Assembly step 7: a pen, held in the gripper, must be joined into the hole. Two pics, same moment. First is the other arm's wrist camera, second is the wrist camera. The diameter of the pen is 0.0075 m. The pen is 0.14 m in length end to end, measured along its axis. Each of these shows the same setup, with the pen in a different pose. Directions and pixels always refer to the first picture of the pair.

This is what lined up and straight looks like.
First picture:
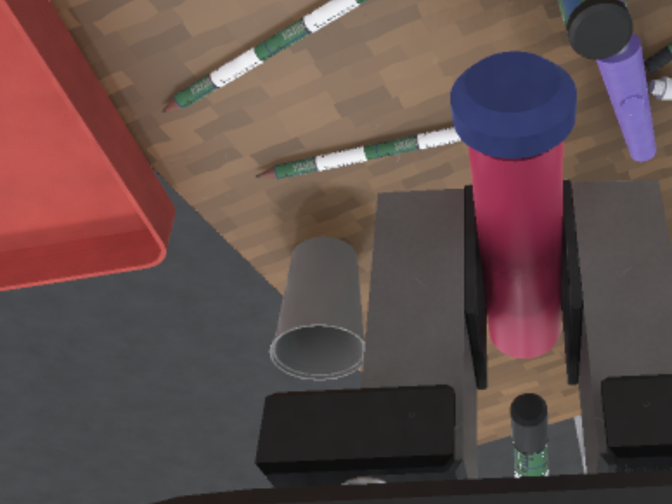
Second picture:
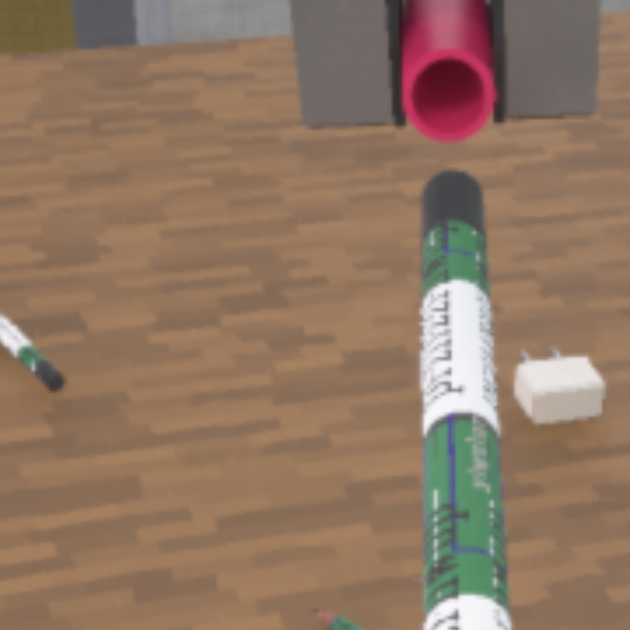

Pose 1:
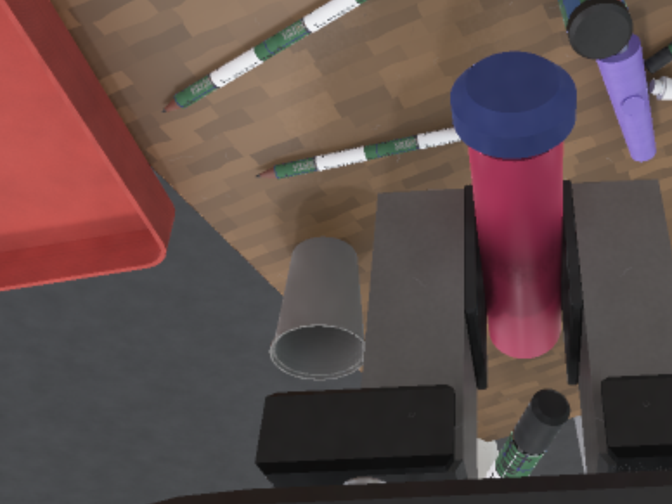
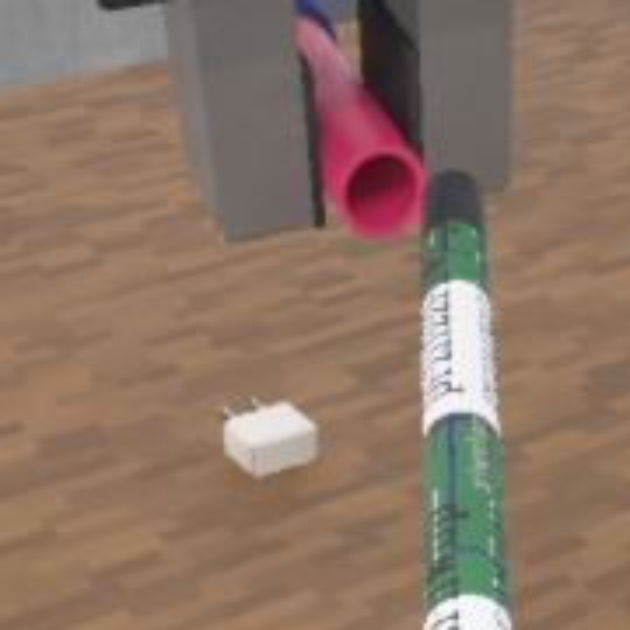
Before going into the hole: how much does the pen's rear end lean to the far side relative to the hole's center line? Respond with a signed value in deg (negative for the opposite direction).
-0.6
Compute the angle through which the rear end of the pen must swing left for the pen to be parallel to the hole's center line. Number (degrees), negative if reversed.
-17.5
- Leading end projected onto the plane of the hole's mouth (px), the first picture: (552, 356)
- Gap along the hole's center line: 16.7 mm

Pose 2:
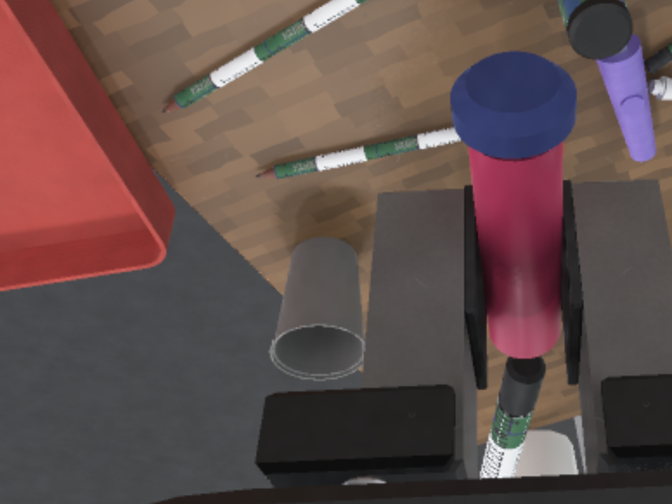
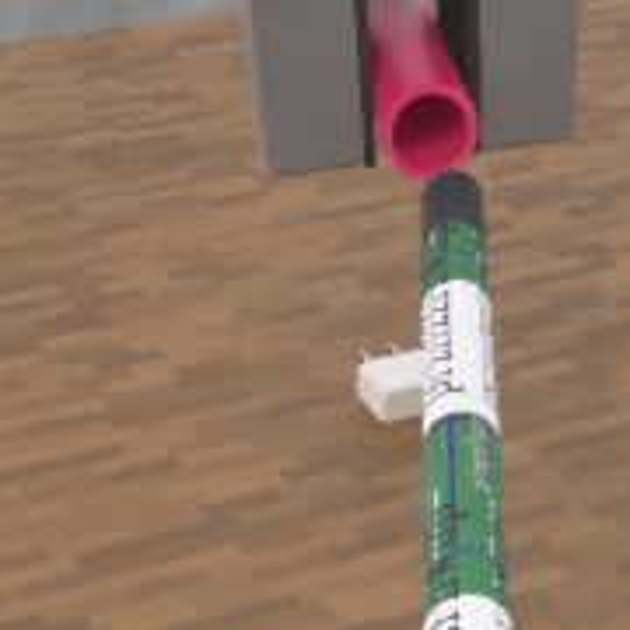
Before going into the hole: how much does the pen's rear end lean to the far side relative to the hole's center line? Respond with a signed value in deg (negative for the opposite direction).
-1.3
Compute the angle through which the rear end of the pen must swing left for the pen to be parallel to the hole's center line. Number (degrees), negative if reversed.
-9.7
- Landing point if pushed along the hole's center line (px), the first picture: (524, 320)
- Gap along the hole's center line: 14.3 mm

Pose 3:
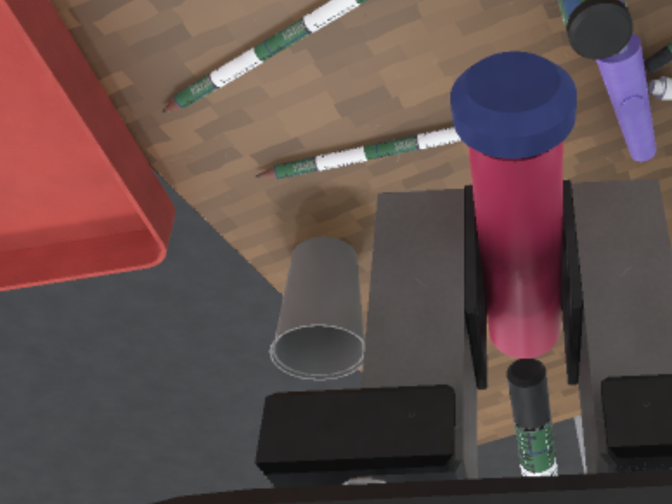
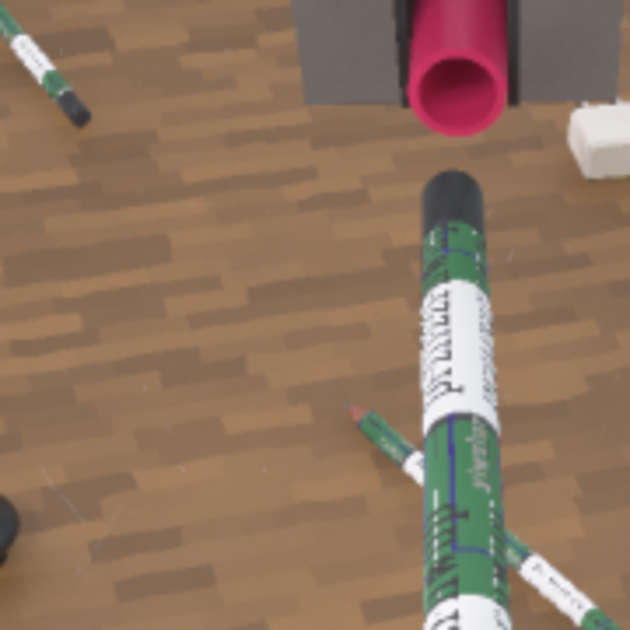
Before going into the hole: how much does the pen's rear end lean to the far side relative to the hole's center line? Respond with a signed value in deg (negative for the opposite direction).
-12.4
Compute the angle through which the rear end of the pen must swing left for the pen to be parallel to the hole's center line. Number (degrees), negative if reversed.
3.2
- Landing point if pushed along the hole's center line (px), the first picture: (523, 318)
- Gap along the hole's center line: 17.1 mm

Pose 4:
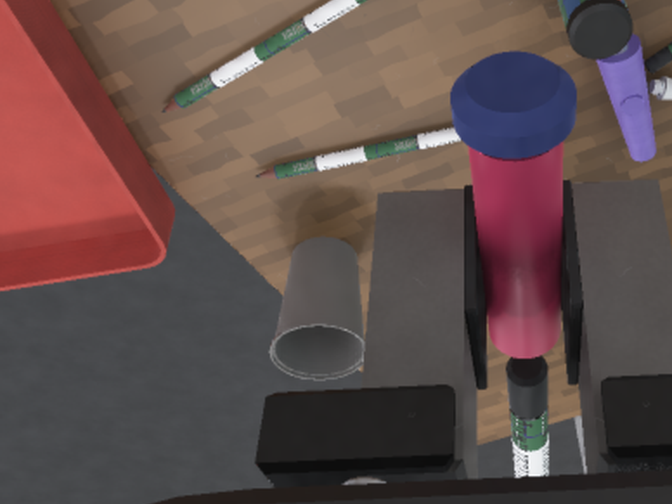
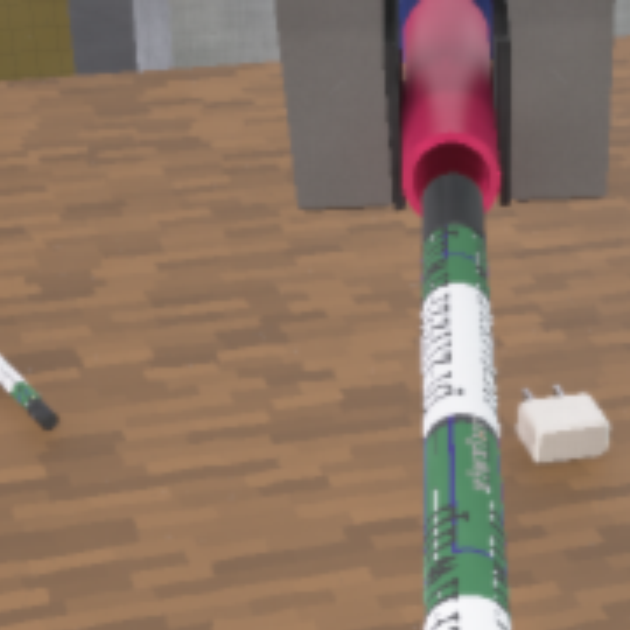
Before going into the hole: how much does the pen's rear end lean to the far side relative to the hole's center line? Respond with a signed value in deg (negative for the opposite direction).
0.0
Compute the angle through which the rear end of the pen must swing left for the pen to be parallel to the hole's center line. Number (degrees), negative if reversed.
0.0
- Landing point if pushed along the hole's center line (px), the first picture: (525, 337)
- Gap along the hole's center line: 9.4 mm

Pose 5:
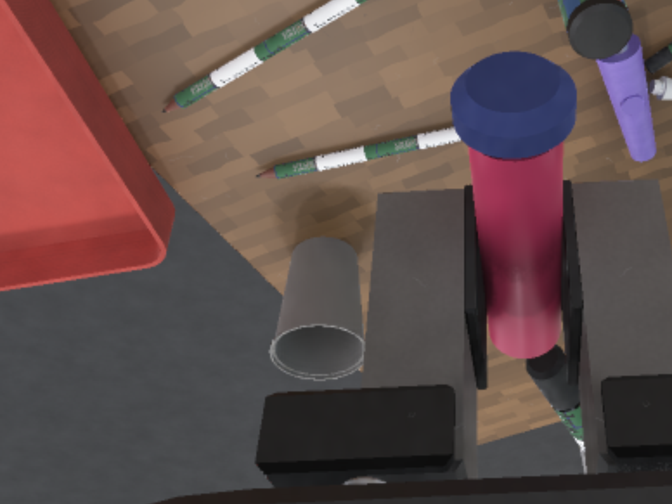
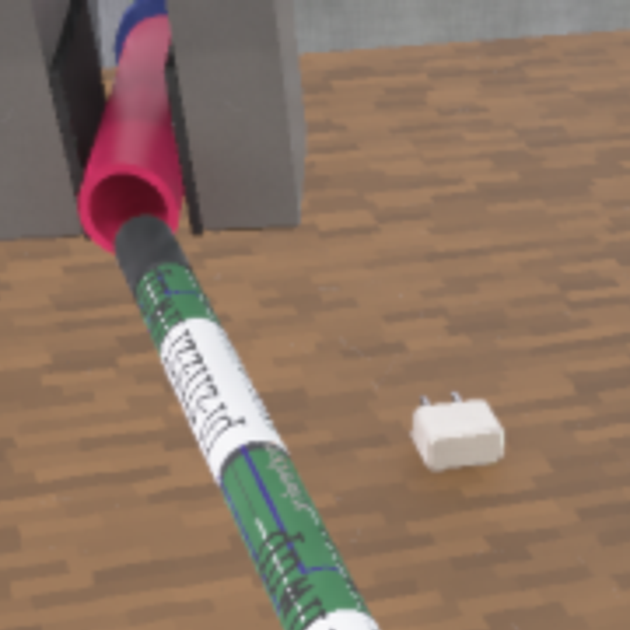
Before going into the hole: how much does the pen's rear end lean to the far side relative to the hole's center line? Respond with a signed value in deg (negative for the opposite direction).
-0.4
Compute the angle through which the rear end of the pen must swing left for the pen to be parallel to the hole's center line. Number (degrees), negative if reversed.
18.6
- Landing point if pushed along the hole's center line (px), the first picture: (542, 329)
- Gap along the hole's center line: 9.4 mm
